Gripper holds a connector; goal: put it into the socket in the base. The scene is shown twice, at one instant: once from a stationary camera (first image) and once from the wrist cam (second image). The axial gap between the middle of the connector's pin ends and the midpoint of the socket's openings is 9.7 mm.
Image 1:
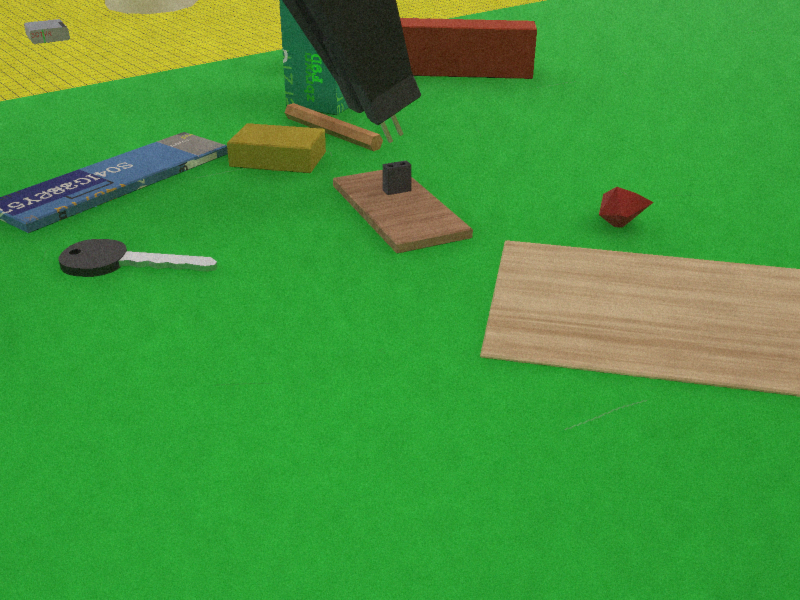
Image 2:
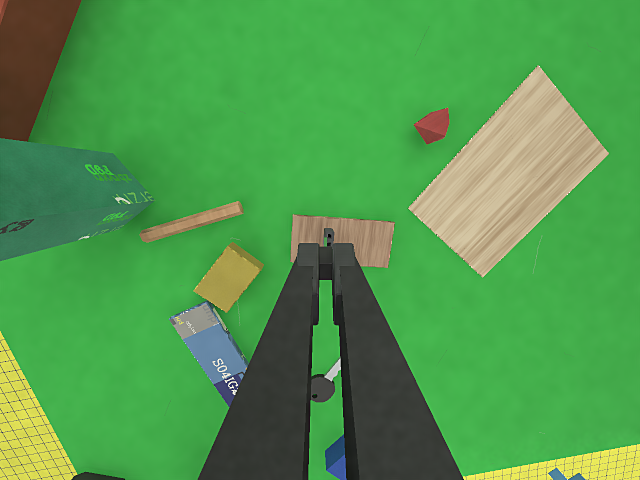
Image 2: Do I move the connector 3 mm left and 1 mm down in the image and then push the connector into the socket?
Not yet. That move goes the wrong way. Tilt the connector's back end 3.0° right and 23.4° up in the image, pivoting on its tip. Twist it 4.9° clockwise, as seen from its back end. Move the connector 3 mm right and 1 mm down in the image. Then push it straight in.
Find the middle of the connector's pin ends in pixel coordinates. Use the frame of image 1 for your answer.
[396, 138]
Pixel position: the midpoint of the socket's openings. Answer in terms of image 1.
[397, 164]
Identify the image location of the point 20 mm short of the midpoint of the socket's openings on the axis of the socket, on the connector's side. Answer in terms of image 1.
[397, 114]
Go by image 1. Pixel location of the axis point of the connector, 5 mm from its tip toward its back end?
[391, 127]
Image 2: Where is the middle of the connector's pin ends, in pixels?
[325, 242]
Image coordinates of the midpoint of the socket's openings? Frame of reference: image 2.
[329, 240]
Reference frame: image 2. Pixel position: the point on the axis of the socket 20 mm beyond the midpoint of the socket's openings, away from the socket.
[332, 249]
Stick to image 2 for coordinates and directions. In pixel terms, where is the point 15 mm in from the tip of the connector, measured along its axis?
[325, 260]
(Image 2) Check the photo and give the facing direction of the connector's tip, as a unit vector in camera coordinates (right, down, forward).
[0.01, -0.60, 0.80]
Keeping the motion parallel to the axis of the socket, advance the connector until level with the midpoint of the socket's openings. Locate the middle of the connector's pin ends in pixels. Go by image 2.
[324, 238]
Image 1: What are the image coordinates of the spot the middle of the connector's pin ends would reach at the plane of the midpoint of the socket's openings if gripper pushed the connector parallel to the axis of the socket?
[395, 161]
